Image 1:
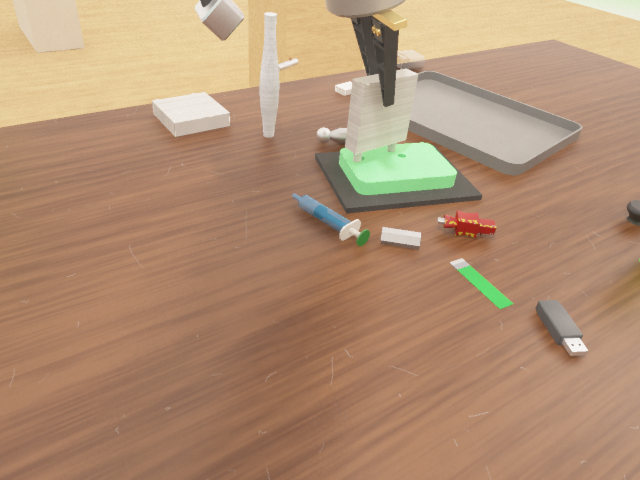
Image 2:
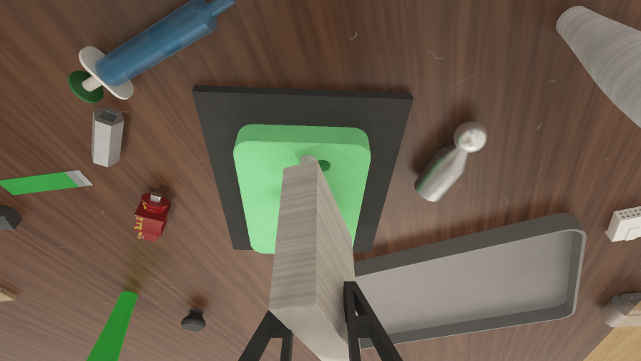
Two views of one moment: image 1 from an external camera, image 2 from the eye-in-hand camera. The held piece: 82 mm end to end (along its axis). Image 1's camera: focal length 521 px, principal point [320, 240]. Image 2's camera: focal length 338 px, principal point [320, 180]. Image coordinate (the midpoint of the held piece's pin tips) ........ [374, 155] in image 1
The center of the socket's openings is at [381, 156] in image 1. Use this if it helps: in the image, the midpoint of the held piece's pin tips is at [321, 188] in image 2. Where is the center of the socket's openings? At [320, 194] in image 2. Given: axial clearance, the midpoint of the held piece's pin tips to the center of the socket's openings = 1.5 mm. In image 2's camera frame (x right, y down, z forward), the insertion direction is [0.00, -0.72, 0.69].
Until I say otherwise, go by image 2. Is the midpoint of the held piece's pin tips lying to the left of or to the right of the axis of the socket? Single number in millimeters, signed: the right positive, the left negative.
0.8
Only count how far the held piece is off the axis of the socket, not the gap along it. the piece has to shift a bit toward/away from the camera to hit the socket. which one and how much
away, 7.5 mm
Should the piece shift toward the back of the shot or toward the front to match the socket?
Toward the back
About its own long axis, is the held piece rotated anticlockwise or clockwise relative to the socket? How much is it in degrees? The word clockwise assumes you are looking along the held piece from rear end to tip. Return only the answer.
20° anticlockwise
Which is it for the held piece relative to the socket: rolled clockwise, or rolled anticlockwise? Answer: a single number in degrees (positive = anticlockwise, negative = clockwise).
20
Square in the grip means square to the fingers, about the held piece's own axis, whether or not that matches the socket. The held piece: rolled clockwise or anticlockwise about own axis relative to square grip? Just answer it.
Anticlockwise
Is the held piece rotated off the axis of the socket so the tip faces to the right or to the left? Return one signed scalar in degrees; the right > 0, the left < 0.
0
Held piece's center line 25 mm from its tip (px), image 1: [377, 133]
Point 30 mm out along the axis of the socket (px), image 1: [385, 129]
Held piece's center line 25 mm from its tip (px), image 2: [321, 224]
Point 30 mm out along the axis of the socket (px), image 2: [320, 237]
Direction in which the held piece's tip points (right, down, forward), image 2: [0.00, -0.72, 0.69]
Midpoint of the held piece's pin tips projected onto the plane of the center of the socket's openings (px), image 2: [321, 186]
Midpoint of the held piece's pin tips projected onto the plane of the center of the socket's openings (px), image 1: [374, 157]
